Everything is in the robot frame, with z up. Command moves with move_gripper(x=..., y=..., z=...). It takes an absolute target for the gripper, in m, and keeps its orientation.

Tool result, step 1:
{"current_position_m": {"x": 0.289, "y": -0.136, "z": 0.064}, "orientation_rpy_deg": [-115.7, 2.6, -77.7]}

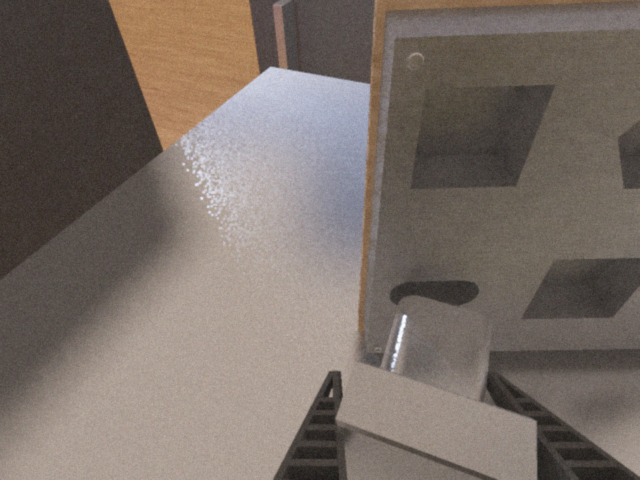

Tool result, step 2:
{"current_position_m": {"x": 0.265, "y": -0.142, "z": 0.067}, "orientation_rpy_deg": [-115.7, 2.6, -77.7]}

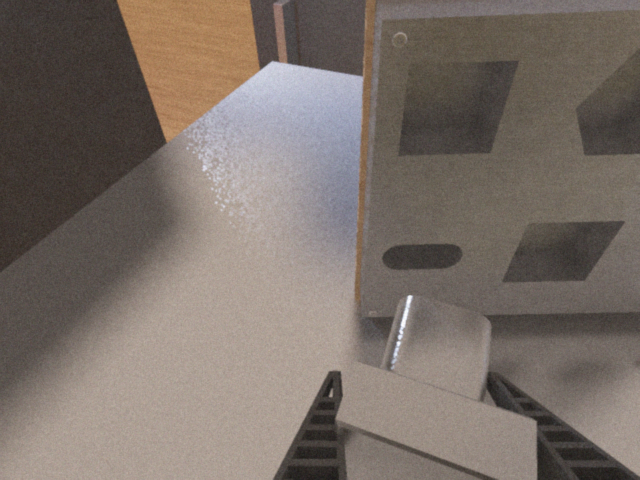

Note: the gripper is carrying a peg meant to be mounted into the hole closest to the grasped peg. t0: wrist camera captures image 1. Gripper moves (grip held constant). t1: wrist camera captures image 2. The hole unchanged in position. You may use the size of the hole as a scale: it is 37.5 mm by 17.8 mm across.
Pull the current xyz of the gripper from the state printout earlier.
{"x": 0.265, "y": -0.142, "z": 0.067}
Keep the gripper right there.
move_gripper(x=0.265, y=-0.142, z=0.067)
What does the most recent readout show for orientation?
[-115.7, 2.6, -77.7]
